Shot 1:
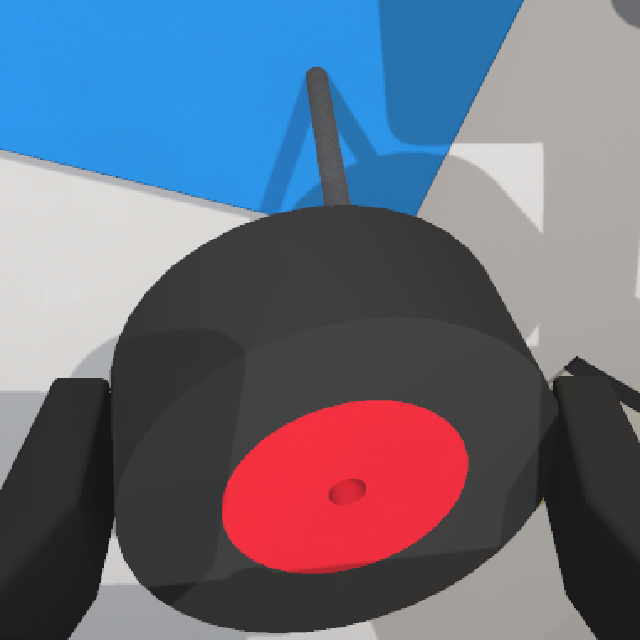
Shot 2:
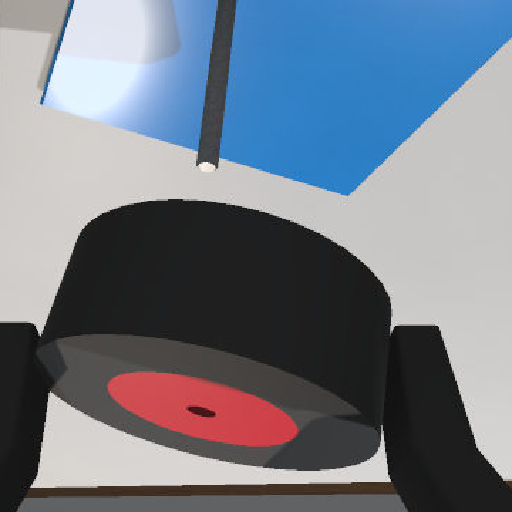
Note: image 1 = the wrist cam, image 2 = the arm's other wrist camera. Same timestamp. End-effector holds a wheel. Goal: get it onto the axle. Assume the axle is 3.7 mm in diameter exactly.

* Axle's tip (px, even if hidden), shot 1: [340, 226]
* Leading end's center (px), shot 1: [311, 363]
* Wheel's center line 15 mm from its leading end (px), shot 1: [339, 464]
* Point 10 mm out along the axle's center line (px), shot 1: [348, 273]
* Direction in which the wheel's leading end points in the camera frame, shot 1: [-0.22, -0.51, 0.83]
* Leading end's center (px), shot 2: [230, 285]
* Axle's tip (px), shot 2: [206, 167]
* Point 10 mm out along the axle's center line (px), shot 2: [200, 218]
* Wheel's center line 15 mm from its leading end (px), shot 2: [207, 385]
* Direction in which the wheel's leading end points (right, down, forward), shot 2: [0.22, -0.78, 0.58]
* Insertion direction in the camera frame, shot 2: [0.10, -0.80, 0.60]
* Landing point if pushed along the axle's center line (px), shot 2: [241, 160]
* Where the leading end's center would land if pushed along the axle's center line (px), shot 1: [299, 244]
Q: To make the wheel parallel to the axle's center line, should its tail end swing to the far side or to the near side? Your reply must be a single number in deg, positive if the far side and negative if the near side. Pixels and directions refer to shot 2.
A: -1
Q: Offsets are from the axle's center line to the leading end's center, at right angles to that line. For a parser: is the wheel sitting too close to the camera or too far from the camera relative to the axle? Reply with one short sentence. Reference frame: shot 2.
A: It is too close to the camera.
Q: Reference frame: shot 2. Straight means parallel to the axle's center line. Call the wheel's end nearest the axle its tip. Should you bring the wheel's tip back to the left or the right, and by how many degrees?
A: The left, 7°
